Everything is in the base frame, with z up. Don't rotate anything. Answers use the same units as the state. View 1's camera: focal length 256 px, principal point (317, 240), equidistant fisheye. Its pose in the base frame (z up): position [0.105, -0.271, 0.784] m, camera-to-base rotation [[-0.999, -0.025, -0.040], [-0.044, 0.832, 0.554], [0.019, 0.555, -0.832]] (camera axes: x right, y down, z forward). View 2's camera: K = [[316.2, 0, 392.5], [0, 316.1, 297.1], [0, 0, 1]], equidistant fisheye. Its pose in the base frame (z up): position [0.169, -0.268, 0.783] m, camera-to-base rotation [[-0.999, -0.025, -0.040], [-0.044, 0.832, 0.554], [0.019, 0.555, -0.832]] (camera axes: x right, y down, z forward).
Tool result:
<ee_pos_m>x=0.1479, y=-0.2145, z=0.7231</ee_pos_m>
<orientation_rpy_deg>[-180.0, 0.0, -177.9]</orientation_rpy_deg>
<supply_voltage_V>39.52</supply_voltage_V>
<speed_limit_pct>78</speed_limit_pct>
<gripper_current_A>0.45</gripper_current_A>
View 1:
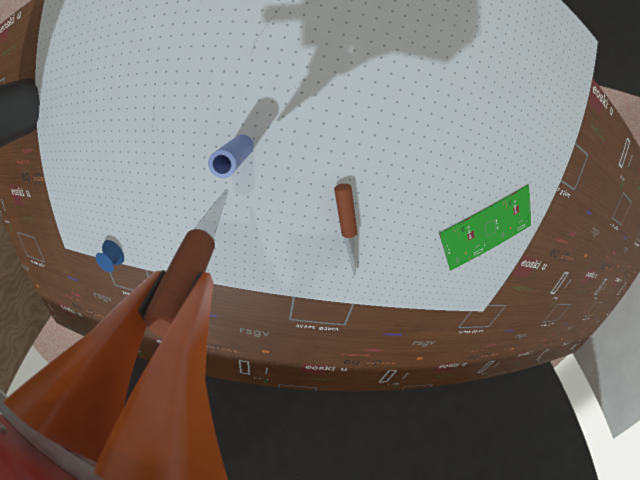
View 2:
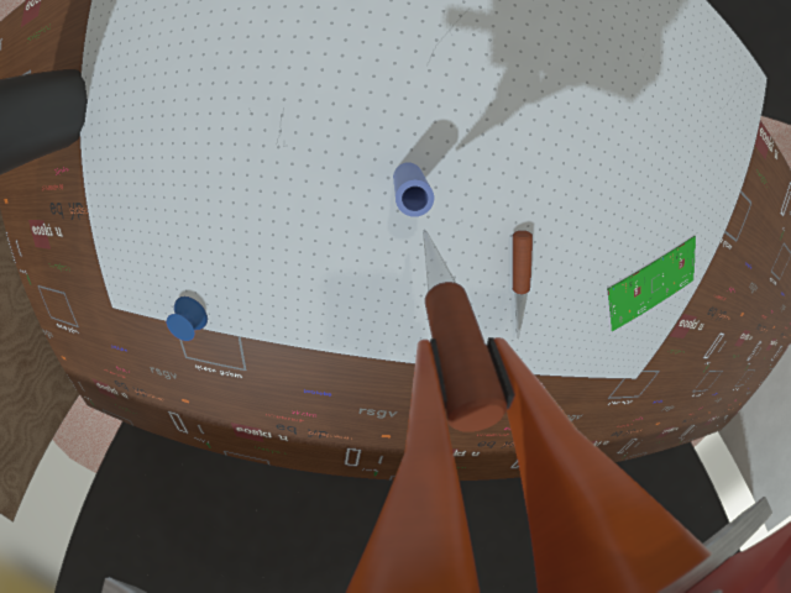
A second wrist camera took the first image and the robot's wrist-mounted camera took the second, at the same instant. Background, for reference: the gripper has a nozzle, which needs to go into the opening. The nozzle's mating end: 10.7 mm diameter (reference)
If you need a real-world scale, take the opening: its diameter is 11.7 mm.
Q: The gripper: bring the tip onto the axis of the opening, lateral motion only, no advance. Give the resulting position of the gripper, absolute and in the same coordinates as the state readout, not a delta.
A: x=0.1525, y=-0.2271, z=0.7231
